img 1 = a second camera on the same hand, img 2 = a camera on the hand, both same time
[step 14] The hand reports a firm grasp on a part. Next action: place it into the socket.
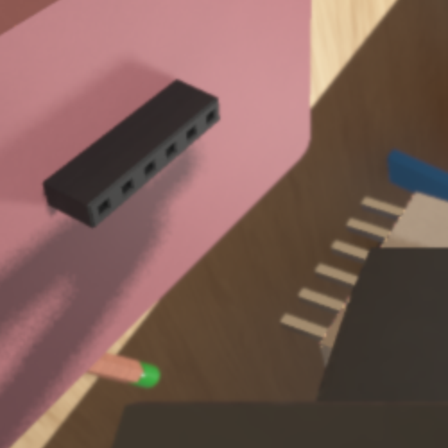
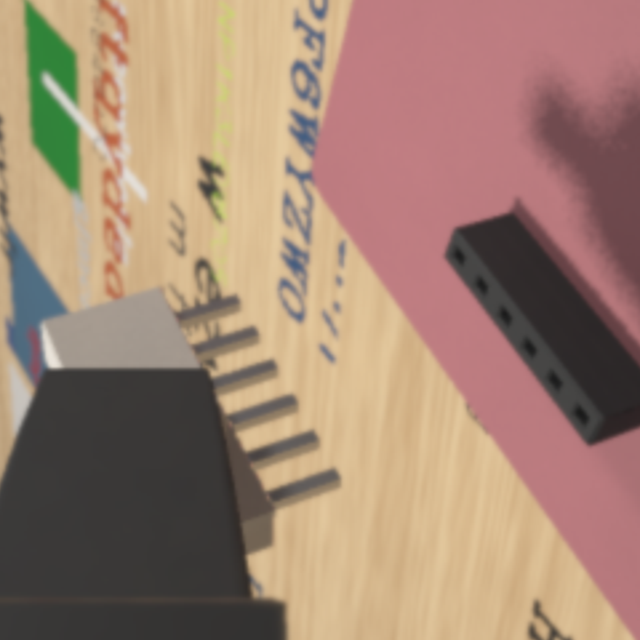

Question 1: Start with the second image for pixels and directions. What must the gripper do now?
Tilt the part's rear end 7 degrees towards the camera, pivoting on its leading end. Twist it 4 degrees clockwise, as seen from its rear end. Move the part 2 mm down in the image and 4 mm away from the camera. Then guide it straight in.

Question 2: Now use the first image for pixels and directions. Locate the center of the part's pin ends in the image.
(326, 258)

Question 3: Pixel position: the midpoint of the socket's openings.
(160, 159)

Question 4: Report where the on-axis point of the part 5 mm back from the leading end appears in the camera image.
(354, 268)

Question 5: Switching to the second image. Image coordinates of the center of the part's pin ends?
(285, 384)

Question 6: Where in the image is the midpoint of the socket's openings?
(516, 333)

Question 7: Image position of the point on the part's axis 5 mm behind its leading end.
(242, 399)

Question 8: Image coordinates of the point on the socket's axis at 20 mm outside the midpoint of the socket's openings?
(371, 380)

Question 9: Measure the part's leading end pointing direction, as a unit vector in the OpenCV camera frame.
[0.93, -0.26, 0.28]

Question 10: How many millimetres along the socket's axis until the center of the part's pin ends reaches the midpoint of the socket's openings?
32 mm

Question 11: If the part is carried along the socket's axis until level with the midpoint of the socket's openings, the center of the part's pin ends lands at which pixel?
(526, 307)

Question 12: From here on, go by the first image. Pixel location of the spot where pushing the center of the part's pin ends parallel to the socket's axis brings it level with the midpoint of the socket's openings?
(163, 179)
